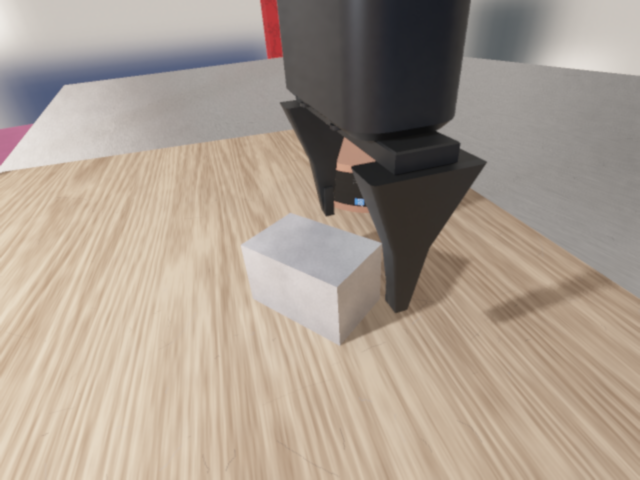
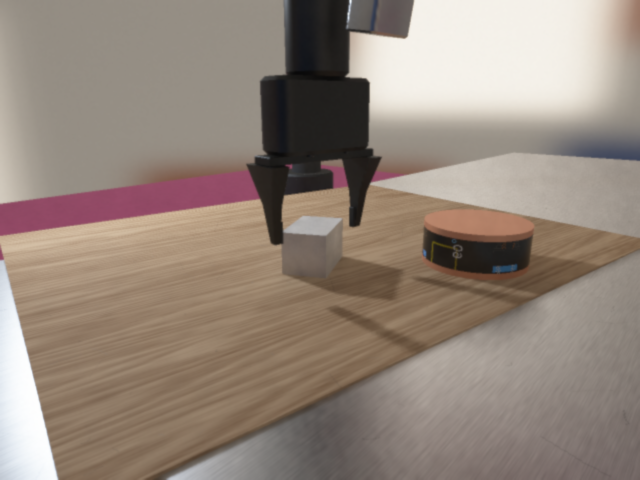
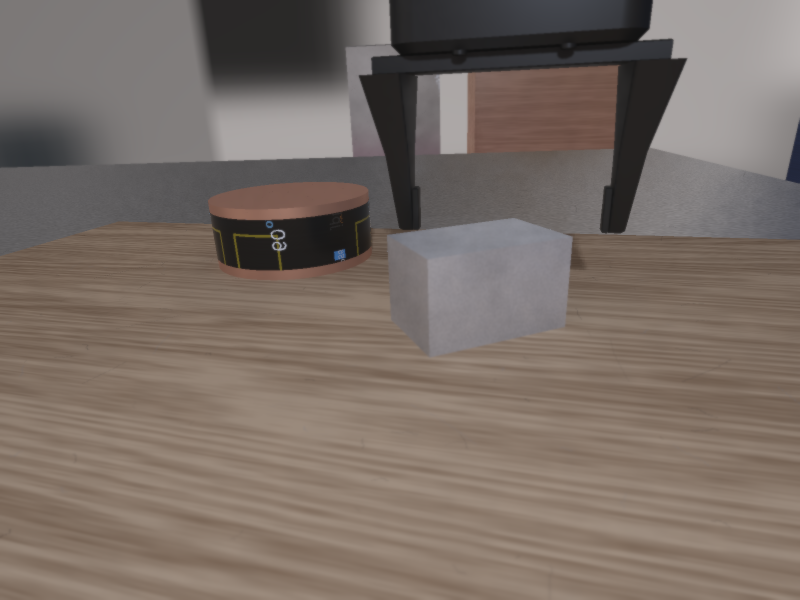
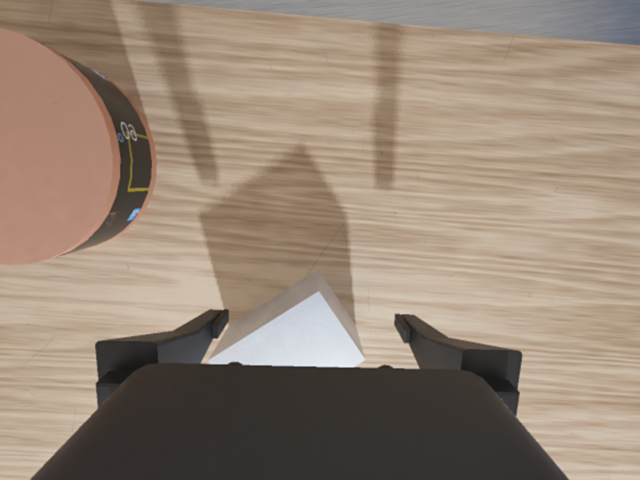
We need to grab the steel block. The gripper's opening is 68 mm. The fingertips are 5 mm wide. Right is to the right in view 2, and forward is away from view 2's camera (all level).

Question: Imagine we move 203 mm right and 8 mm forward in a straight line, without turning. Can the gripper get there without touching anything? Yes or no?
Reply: No
